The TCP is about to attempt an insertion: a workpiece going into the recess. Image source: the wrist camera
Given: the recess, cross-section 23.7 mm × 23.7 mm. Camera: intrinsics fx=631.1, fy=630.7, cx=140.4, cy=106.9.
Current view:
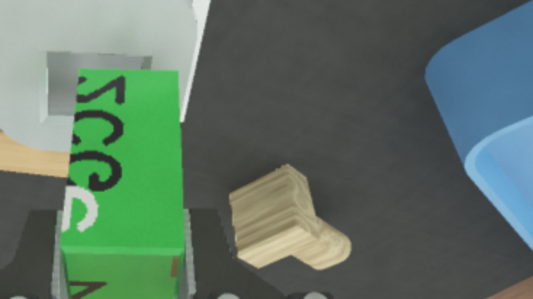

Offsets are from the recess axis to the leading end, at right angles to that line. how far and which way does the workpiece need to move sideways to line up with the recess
8.9 mm left
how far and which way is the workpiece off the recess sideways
8.9 mm right
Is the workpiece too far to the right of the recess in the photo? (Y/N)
Y
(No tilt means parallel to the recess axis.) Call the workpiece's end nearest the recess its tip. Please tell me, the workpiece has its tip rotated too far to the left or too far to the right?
Too far to the right.
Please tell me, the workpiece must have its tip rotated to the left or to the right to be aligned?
To the left.
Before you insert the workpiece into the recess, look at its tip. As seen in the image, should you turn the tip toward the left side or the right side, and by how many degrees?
The left side, 2 degrees
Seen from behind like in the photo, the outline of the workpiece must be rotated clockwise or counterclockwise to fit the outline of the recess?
clockwise
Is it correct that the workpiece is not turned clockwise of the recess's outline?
Yes
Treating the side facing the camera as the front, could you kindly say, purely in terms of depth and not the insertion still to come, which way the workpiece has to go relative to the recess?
Toward the back
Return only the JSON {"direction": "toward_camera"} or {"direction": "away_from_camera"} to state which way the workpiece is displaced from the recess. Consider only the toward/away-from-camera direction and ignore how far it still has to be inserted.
{"direction": "toward_camera"}
